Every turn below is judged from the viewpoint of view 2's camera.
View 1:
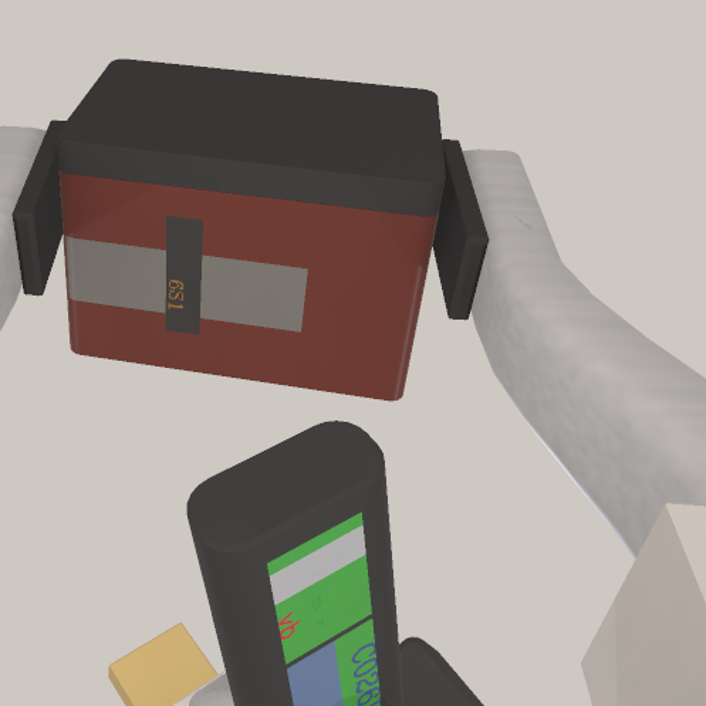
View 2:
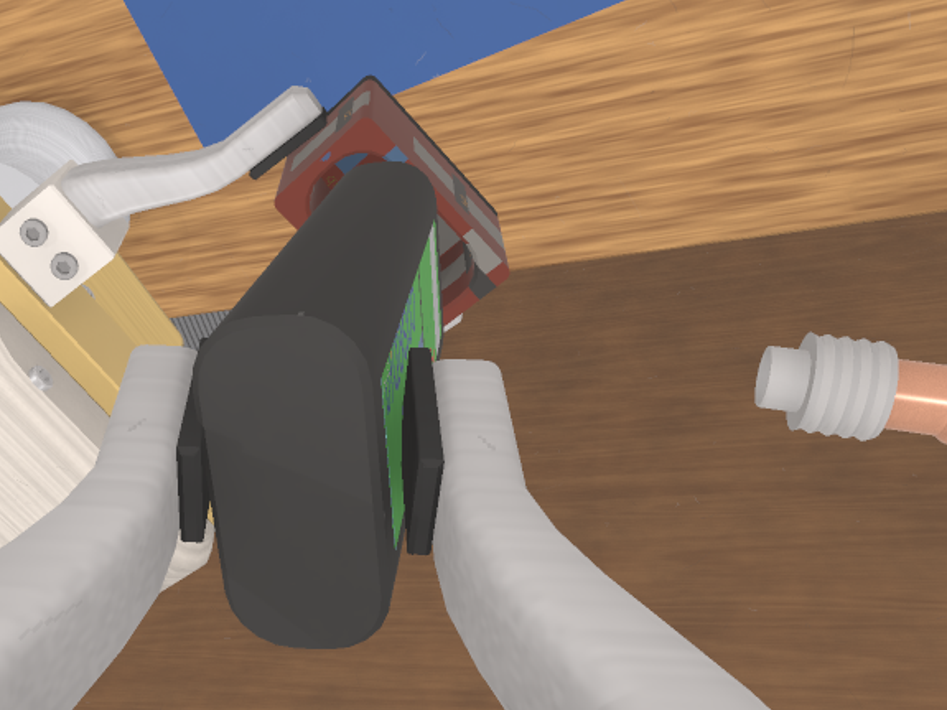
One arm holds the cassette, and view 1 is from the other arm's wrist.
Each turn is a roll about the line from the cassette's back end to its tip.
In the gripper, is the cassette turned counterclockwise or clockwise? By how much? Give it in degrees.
counterclockwise, 9°
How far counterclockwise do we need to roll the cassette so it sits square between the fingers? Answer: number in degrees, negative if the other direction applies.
-9
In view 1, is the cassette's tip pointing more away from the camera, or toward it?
toward
